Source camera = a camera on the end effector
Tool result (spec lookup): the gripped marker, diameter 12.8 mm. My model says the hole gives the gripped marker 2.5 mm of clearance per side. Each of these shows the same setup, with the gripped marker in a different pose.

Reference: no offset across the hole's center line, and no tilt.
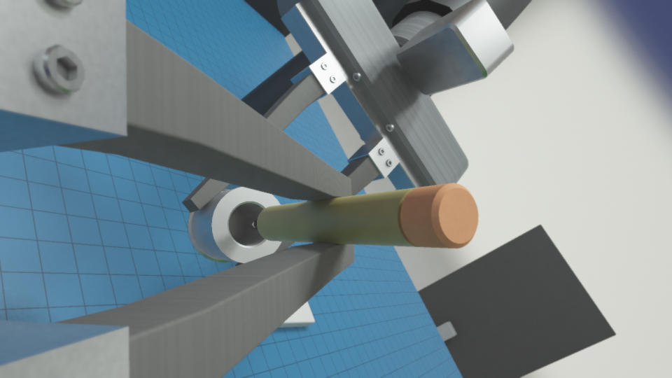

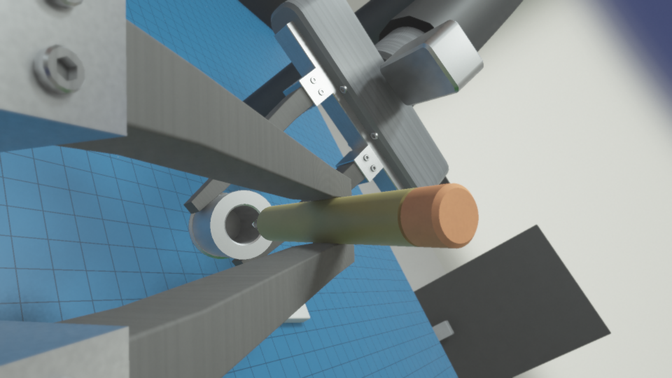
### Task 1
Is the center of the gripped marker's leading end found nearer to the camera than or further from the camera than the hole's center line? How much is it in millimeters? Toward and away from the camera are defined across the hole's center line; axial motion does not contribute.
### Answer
5.8 mm nearer
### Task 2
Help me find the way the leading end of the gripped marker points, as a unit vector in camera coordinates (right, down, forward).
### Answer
[-0.52, 0.08, 0.85]

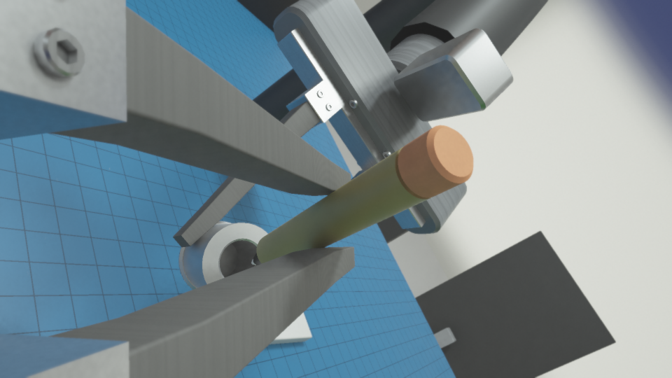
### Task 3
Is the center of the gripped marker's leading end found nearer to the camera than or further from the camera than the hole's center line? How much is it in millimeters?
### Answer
2.7 mm further
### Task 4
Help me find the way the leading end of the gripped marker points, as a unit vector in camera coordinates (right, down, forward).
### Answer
[-0.51, 0.33, 0.79]

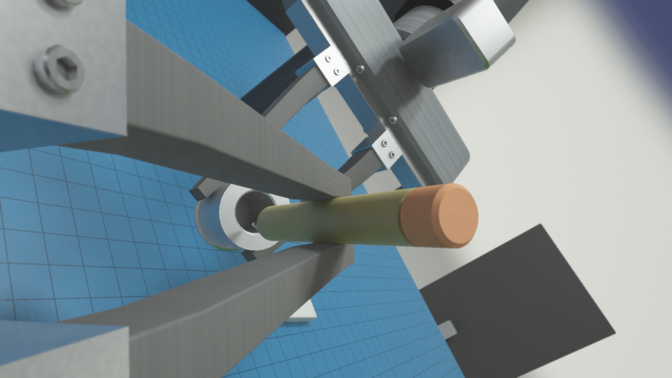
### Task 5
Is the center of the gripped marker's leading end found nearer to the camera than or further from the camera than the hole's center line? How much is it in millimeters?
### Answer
3.6 mm nearer
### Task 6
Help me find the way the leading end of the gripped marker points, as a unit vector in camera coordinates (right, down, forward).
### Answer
[-0.52, 0.08, 0.85]

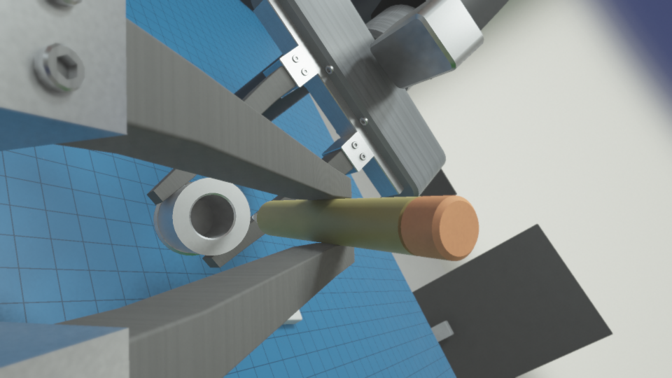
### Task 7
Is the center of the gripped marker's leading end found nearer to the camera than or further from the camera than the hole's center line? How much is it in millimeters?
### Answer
13.4 mm further
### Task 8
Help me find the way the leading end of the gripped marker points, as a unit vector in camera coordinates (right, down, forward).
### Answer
[-0.52, 0.03, 0.85]

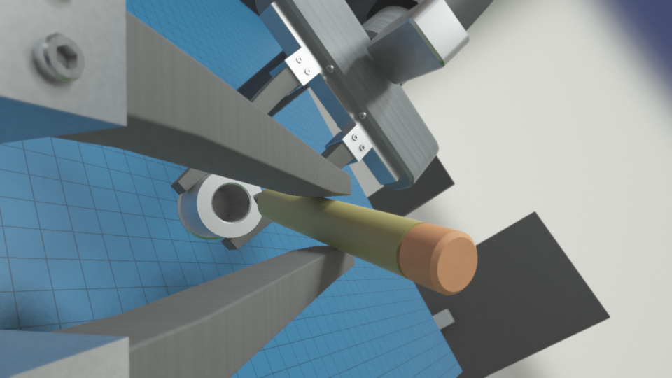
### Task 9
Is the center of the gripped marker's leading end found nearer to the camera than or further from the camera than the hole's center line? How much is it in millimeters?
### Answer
0.3 mm nearer
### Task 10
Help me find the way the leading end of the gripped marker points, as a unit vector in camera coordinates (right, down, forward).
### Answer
[-0.52, -0.11, 0.85]
